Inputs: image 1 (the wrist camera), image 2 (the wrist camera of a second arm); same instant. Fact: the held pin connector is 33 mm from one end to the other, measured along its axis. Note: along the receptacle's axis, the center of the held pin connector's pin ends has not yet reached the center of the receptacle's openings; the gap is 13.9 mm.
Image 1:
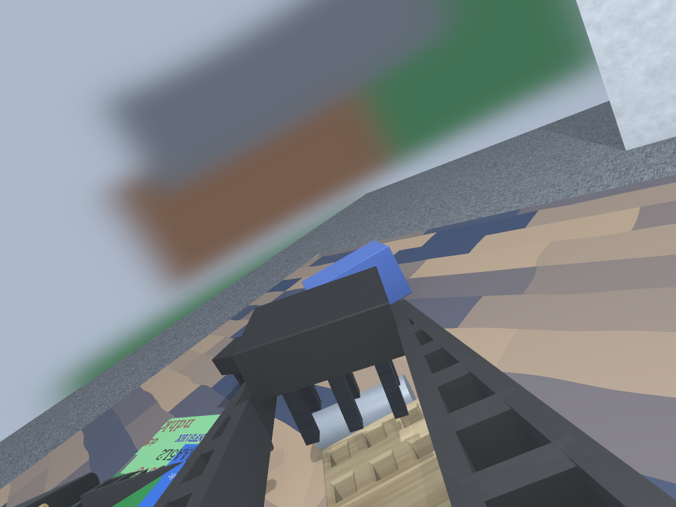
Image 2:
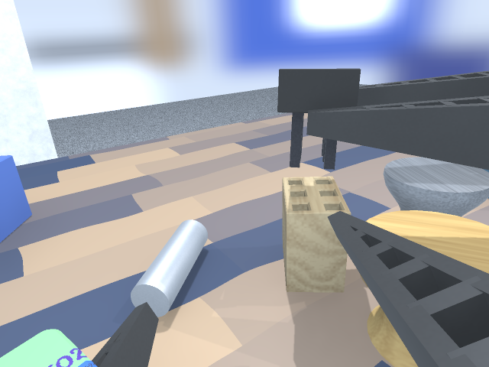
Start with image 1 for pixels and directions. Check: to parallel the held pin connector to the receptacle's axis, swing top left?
Yes

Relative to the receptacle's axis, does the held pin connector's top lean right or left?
Right

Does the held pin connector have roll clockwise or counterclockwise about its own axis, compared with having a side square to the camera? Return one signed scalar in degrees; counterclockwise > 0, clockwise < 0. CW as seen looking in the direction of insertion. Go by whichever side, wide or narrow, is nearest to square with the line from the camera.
-12

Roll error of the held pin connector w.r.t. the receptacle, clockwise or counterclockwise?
Clockwise

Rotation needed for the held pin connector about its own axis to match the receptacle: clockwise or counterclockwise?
Counterclockwise

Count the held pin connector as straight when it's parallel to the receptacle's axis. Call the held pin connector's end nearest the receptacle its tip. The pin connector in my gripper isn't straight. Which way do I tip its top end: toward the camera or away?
Away from the camera.
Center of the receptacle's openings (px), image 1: [378, 449]
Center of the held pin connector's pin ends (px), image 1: [355, 409]
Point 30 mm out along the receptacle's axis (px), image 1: [327, 364]
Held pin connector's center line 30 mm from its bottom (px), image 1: [316, 315]
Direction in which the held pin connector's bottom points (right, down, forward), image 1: [0.35, 0.90, 0.26]
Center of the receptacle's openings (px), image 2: [312, 192]
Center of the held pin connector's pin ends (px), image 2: [311, 160]
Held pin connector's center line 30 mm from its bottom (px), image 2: [317, 80]
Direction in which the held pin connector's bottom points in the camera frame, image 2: [-0.01, 0.96, 0.28]
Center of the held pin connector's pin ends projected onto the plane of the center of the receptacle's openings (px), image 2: [310, 192]
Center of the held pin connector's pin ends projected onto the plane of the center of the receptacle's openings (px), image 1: [377, 447]

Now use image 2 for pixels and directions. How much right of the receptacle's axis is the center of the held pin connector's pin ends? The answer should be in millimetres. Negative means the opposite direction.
-0.8

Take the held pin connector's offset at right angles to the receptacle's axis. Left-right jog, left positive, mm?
-0.8 mm

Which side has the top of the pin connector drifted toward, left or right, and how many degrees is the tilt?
Right, 2°

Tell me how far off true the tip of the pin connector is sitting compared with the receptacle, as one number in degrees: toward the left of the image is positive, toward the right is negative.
2°
